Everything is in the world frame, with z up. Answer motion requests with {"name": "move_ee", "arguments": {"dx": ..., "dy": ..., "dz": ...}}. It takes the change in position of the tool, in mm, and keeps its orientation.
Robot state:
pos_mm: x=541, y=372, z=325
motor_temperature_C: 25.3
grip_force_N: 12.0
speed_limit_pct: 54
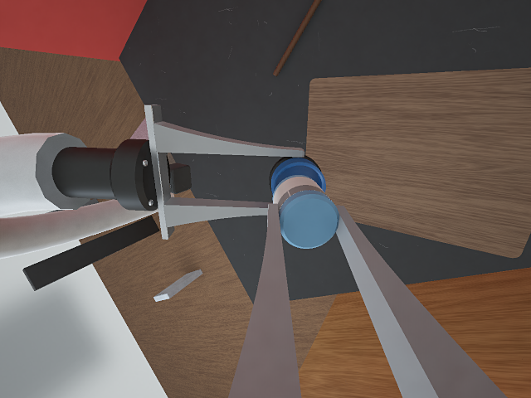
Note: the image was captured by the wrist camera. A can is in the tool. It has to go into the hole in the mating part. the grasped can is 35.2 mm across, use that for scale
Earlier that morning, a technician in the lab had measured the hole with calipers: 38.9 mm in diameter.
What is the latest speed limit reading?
54%

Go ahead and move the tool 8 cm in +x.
{"name": "move_ee", "arguments": {"dx": 80, "dy": 0, "dz": 0}}
